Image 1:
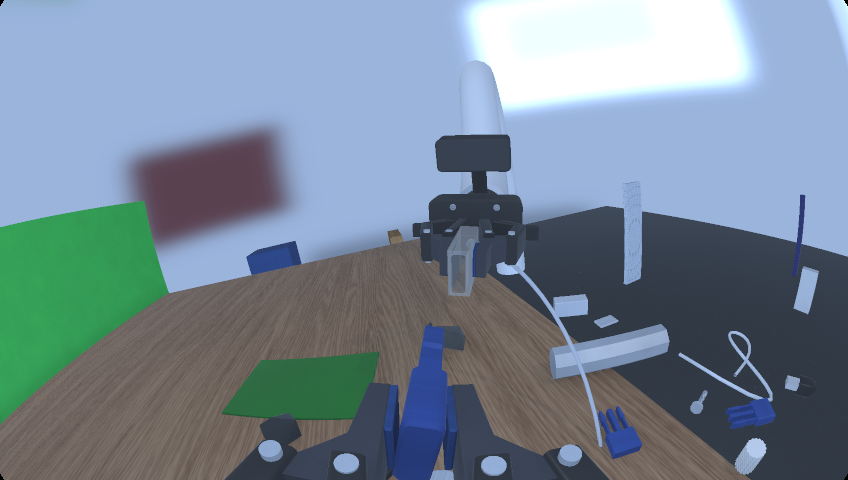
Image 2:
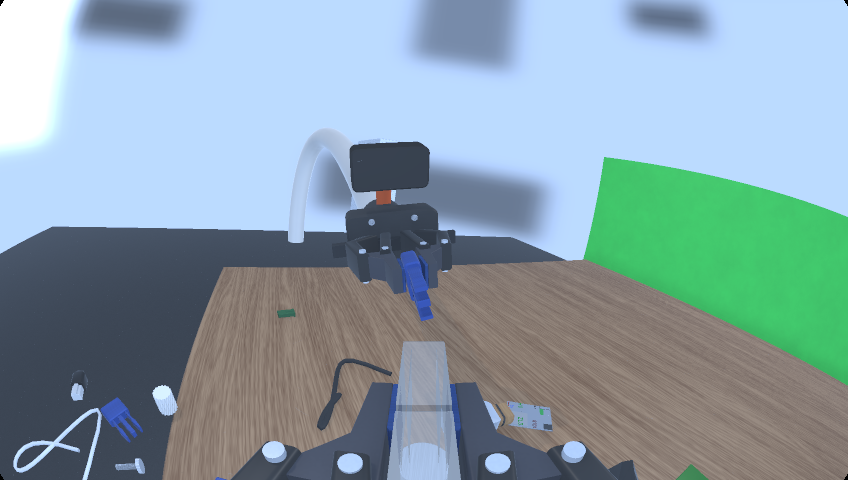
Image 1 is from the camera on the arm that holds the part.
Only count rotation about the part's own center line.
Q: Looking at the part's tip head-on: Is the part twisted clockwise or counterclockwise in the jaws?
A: counterclockwise
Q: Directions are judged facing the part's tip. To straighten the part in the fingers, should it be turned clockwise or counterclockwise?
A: clockwise
